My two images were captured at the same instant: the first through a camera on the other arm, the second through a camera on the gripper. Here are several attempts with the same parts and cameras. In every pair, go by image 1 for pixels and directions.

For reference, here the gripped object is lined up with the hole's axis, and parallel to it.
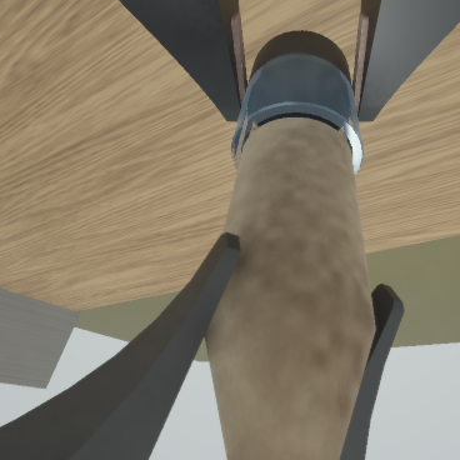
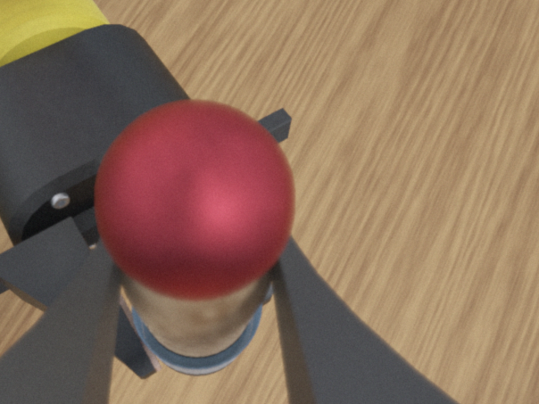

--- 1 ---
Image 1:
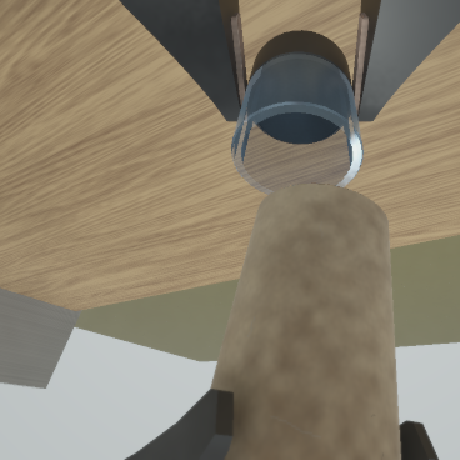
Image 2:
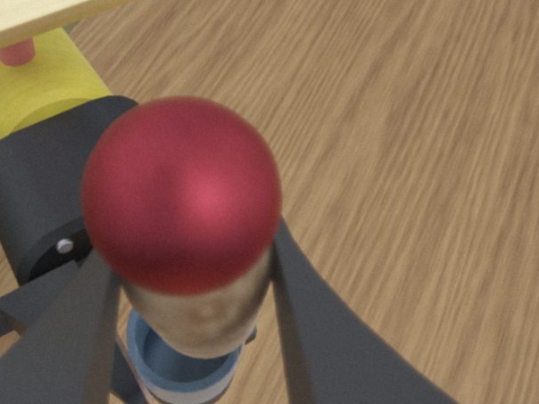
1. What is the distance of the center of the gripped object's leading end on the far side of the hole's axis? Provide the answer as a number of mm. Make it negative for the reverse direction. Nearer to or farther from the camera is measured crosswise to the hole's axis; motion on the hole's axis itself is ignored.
0.9
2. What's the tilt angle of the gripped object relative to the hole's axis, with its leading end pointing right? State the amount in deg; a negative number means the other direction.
6
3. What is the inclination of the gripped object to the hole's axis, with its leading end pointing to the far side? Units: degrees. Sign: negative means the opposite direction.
-5
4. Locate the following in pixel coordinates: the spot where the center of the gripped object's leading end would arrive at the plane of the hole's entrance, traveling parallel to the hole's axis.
[320, 162]

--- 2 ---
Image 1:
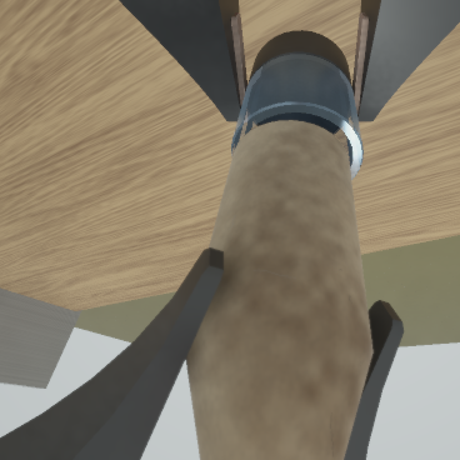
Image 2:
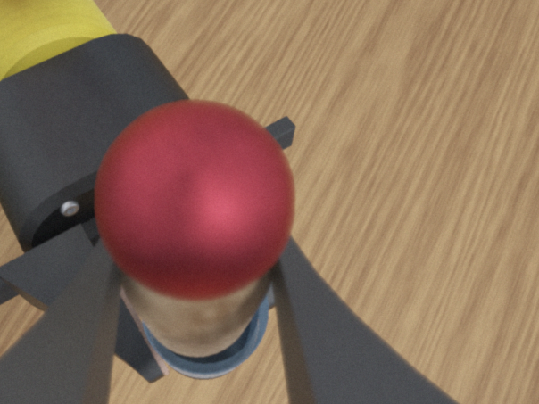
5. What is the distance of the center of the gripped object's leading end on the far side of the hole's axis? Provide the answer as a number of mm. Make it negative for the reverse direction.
-1.7
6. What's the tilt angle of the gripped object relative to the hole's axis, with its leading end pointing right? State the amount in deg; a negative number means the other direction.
0
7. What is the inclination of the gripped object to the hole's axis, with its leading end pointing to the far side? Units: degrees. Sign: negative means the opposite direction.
0
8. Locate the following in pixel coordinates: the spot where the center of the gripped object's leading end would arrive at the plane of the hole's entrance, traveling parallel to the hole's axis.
[291, 153]

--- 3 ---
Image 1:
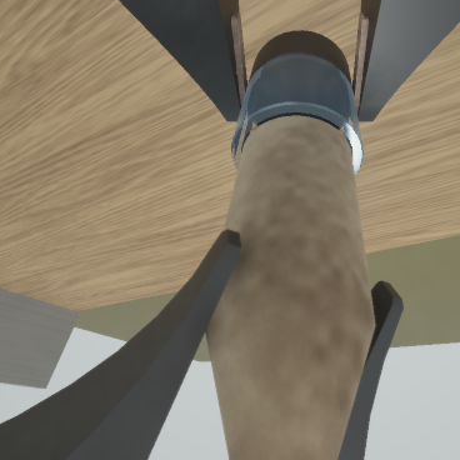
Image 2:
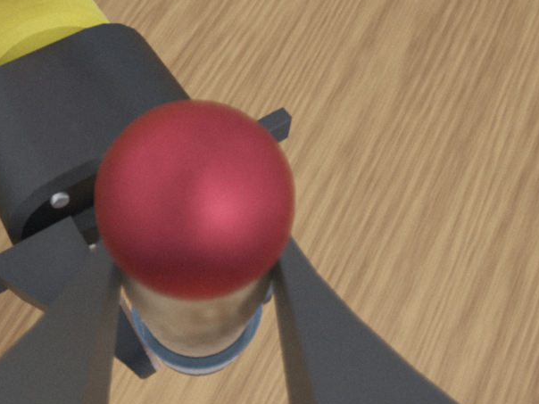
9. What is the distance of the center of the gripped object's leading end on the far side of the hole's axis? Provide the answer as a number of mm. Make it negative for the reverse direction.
0.0
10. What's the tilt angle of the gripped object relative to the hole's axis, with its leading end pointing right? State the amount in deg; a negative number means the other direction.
0
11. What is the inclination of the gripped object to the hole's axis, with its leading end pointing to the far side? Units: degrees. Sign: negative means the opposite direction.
0
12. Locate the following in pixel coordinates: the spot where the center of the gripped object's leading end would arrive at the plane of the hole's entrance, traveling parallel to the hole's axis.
[297, 159]

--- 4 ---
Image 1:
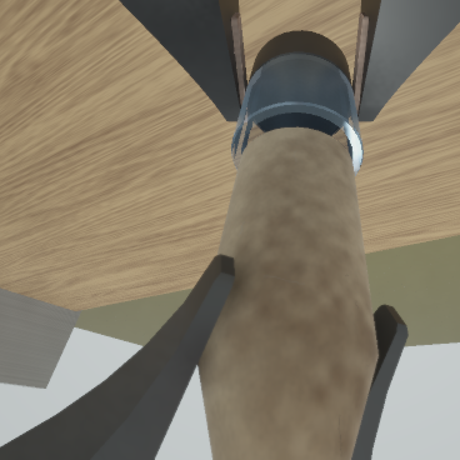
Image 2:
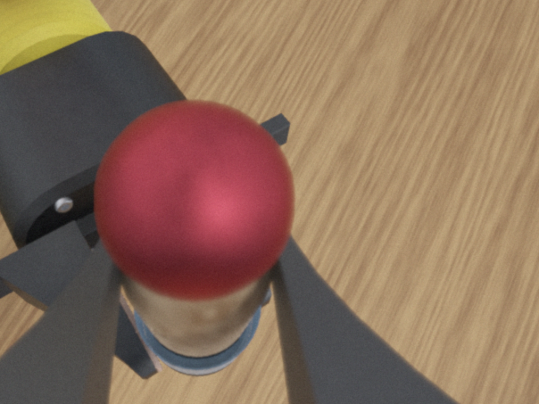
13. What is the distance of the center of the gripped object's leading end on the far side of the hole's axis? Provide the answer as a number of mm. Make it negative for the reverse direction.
0.0
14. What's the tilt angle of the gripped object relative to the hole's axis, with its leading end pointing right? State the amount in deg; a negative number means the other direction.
0
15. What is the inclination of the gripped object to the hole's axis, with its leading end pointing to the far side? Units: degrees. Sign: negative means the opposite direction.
0
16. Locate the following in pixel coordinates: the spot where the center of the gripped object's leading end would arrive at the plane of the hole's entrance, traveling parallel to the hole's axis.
[296, 158]

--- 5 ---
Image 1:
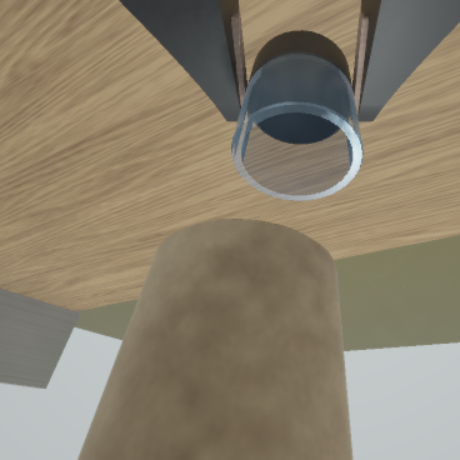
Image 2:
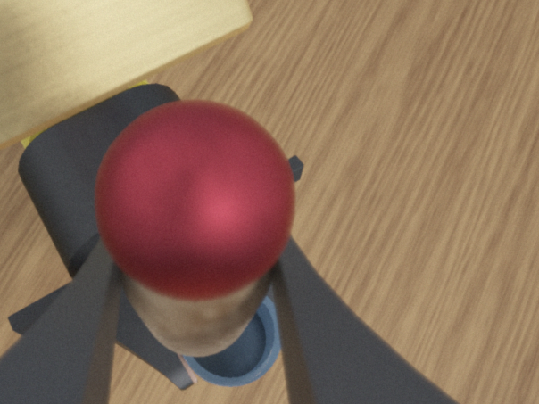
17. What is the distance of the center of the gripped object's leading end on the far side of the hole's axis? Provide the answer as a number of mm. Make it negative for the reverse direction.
-7.1
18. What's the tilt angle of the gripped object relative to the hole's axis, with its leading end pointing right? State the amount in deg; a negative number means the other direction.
-1
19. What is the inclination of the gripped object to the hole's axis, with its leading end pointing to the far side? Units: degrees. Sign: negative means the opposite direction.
1
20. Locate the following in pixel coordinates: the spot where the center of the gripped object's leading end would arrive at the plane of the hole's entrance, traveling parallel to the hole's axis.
[269, 131]
